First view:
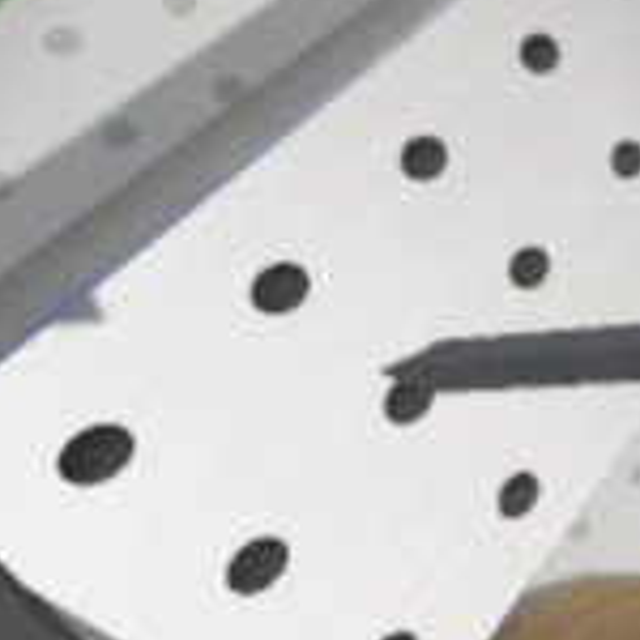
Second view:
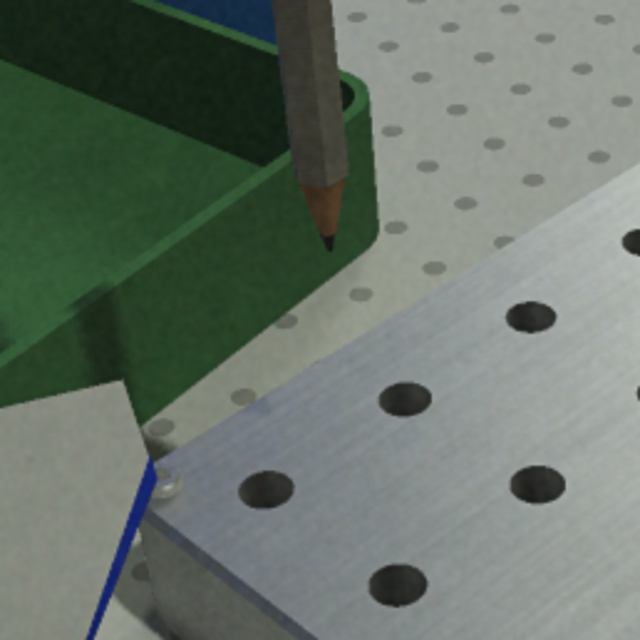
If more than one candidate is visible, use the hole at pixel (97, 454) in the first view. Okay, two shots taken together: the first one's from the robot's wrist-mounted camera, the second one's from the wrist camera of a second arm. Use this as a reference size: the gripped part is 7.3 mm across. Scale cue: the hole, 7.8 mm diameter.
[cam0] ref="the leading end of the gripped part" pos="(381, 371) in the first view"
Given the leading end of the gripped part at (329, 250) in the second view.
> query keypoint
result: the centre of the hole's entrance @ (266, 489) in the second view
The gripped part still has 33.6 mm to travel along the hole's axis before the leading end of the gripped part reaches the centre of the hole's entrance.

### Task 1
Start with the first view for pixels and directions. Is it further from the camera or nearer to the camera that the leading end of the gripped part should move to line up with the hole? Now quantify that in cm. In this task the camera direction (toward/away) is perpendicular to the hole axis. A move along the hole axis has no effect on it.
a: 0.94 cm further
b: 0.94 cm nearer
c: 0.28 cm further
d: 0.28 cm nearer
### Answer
b
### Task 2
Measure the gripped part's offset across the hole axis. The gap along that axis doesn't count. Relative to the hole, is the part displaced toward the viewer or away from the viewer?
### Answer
Away from the viewer
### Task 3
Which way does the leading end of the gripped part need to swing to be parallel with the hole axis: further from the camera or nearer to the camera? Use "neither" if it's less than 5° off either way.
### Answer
neither
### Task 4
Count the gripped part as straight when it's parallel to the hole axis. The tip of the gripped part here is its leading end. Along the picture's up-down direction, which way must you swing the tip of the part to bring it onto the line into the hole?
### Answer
Upward
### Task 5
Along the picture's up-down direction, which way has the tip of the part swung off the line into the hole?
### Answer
Downward
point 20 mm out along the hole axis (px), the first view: (199, 456)
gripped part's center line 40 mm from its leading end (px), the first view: (614, 354)
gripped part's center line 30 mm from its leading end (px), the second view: (304, 28)
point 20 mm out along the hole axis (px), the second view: (249, 376)
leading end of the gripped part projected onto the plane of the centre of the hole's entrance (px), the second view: (349, 449)
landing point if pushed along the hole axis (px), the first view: (209, 373)
